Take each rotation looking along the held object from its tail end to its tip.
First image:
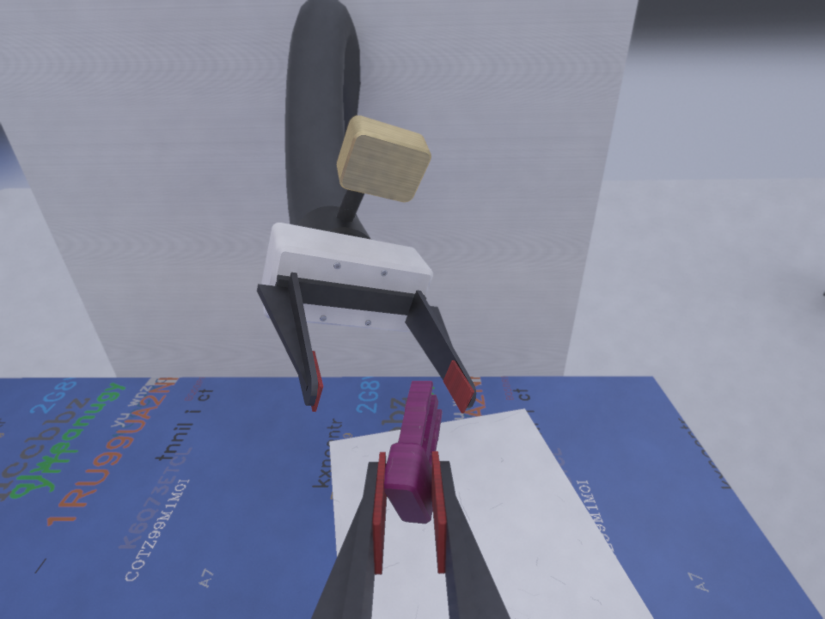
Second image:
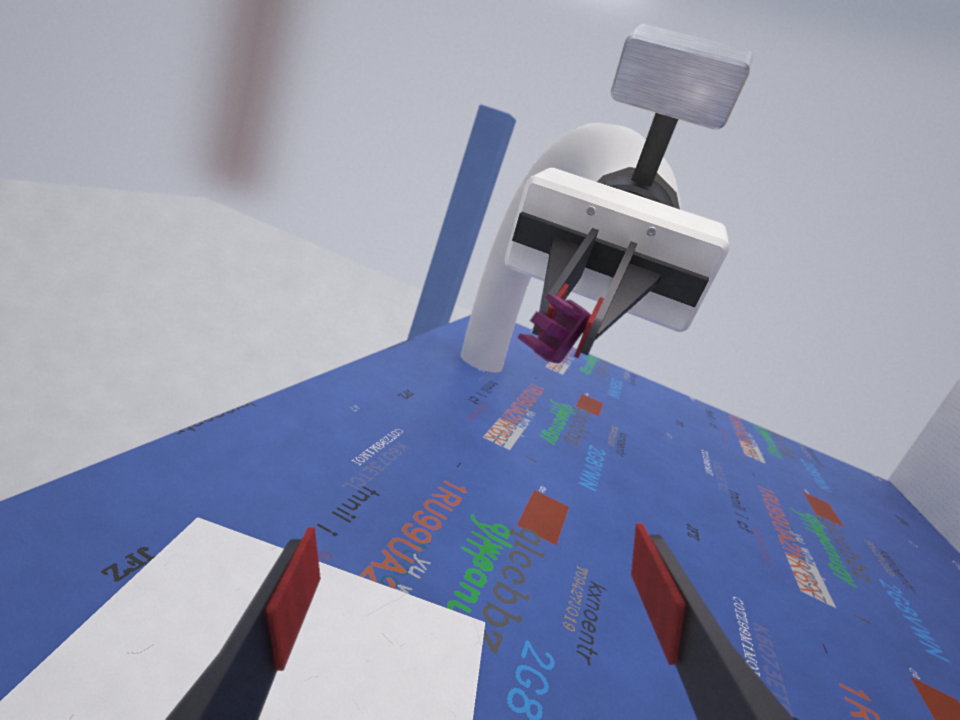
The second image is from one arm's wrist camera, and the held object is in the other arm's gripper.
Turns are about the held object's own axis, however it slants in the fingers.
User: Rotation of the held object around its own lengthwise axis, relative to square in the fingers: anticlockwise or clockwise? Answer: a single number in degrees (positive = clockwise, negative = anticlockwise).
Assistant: -14
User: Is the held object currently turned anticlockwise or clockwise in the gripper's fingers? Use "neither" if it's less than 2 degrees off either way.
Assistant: anticlockwise
